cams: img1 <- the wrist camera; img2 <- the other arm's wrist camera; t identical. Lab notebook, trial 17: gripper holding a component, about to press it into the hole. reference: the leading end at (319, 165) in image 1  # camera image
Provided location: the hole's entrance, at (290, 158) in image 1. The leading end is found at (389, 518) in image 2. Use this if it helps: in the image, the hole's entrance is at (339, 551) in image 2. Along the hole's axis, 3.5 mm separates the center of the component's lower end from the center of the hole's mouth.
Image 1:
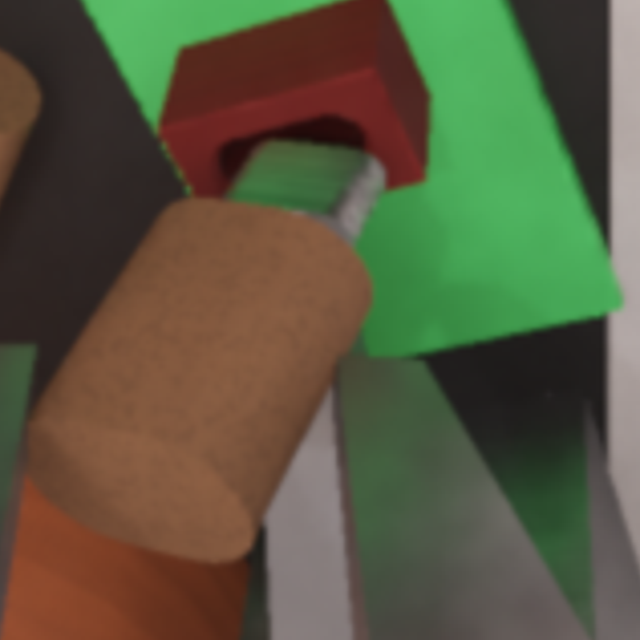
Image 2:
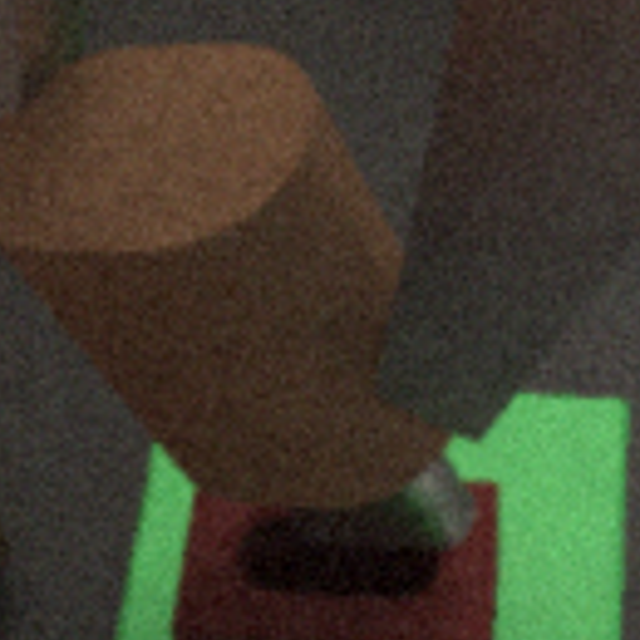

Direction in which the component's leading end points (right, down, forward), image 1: [0.43, -0.63, 0.64]
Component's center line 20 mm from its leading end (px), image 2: (273, 344)
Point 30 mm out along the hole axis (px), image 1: (251, 390)
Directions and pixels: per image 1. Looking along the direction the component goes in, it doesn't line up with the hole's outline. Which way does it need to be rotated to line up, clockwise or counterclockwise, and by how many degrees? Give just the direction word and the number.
counterclockwise 11
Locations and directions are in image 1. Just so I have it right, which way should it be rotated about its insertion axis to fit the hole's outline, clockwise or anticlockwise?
Anticlockwise
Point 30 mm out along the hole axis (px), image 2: (305, 280)
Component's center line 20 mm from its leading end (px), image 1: (228, 323)
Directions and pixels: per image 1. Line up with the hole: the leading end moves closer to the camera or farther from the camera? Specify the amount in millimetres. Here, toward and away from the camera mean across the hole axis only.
2 mm farther
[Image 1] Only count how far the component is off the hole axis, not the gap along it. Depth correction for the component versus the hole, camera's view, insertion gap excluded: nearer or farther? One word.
farther
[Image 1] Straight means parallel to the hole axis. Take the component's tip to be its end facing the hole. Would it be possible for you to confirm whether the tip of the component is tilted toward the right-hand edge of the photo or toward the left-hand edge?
It is tilted toward the right-hand edge.
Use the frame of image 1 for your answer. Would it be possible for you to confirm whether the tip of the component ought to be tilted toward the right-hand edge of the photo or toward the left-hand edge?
It ought to be tilted toward the left-hand edge.
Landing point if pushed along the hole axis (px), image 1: (323, 141)
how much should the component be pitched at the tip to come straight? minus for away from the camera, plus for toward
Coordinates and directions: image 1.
-9°
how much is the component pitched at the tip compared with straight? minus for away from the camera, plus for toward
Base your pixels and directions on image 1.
+9°
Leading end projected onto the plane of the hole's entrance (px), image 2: (391, 544)
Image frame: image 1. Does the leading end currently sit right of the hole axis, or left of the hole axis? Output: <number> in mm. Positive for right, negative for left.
3
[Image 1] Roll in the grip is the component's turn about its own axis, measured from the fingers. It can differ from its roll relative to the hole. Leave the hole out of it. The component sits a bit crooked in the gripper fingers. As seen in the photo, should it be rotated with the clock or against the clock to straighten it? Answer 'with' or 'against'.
with
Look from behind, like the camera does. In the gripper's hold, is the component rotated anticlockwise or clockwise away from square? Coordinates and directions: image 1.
It's rotated anticlockwise by 17 degrees.
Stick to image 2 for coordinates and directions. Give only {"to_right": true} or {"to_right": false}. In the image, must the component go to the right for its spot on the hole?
{"to_right": false}
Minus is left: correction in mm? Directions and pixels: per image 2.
-4 mm
